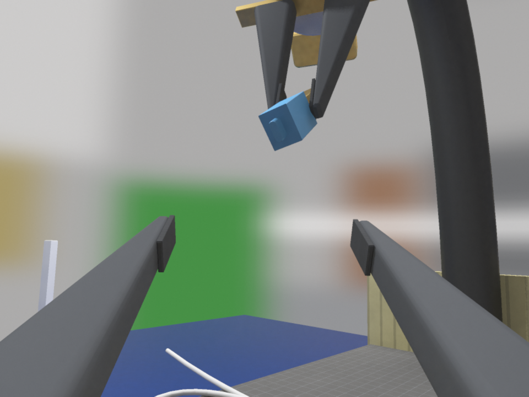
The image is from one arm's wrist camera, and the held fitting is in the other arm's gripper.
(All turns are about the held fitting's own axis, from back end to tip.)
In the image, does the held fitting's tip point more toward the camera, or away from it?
toward
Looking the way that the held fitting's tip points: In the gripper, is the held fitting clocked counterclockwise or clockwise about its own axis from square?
clockwise
